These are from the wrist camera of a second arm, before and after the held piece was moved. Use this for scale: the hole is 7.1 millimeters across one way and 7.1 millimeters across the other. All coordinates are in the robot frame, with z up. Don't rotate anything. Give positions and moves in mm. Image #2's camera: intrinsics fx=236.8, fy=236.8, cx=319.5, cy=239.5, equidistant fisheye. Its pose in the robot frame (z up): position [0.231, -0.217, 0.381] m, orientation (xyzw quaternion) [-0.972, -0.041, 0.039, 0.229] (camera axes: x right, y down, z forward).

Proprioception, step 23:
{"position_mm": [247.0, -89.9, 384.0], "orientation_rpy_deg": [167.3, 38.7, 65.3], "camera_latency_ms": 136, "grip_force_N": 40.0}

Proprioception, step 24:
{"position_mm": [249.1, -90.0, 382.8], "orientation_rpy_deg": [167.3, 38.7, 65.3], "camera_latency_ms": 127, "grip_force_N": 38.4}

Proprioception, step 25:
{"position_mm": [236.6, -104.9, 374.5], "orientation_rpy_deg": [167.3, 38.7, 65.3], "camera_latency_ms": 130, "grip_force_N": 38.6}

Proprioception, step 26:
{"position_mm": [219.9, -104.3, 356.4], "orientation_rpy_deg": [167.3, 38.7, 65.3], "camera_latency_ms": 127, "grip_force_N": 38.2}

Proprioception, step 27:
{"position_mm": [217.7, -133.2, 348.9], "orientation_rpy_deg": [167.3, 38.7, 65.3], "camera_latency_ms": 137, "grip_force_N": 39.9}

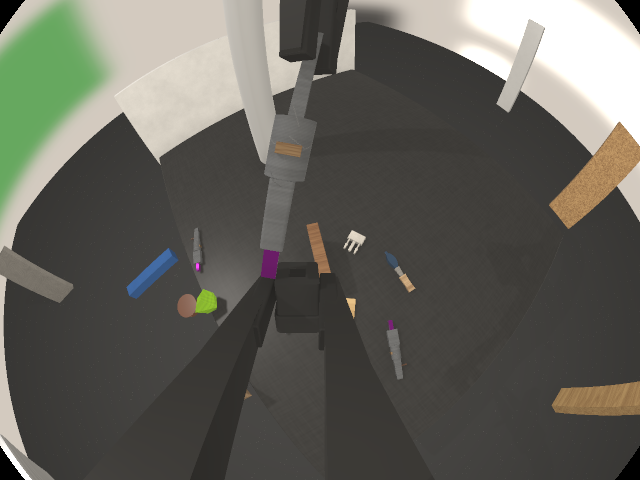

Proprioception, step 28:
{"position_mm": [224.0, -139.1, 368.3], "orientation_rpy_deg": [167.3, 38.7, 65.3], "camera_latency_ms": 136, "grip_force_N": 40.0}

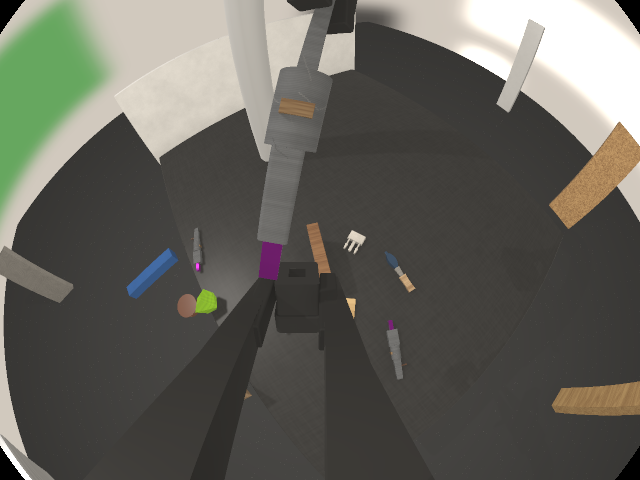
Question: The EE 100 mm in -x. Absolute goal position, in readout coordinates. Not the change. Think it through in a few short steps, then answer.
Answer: Now at [224.0, -139.1, 368.3]
Move by [-100.0, 0.0, 0.0]
x: 224.0 - 100.0 = 124.0
y: -139.1 + 0.0 = -139.1
z: 368.3 + 0.0 = 368.3
Final answer: [124.0, -139.1, 368.3]
